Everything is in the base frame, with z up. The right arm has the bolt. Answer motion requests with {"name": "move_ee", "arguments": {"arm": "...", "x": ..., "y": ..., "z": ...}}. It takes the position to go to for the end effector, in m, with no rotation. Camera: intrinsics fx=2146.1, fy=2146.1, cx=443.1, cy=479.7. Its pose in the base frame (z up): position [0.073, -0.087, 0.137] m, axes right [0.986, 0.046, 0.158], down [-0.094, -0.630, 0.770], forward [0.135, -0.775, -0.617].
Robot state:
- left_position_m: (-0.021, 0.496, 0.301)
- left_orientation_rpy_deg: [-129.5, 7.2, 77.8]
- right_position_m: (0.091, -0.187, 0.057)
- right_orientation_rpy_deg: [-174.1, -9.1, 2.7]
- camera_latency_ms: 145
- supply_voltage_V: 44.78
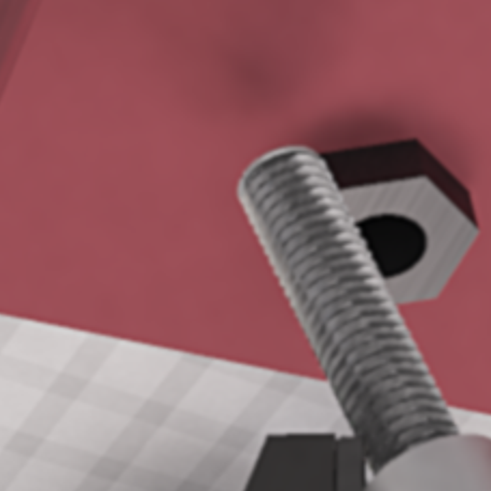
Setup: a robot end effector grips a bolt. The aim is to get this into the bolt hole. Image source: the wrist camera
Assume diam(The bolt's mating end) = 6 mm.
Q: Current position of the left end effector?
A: (-0.021, 0.496, 0.301)
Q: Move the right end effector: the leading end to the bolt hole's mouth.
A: {"name": "move_ee", "arguments": {"arm": "right", "x": 0.098, "y": -0.195, "z": 0.056}}
